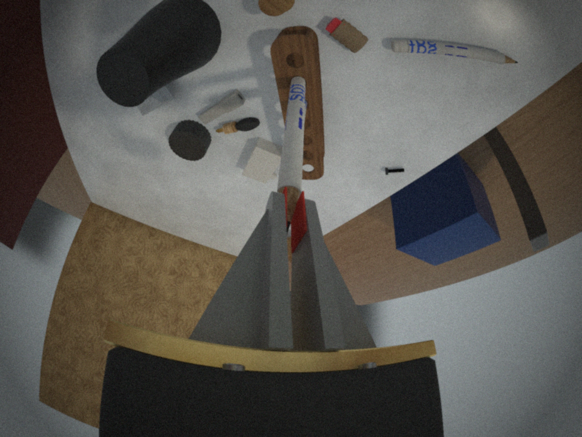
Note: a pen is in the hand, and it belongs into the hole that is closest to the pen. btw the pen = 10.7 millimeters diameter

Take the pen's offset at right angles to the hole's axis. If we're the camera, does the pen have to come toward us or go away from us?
away from us
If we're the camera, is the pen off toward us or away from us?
toward us
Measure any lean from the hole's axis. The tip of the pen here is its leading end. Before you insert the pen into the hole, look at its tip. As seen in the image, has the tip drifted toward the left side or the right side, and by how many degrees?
The left side, 3.5 degrees
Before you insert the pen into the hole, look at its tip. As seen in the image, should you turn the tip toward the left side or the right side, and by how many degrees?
The right side, 3.5 degrees
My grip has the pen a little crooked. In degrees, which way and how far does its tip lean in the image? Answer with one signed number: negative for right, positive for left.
3.5°
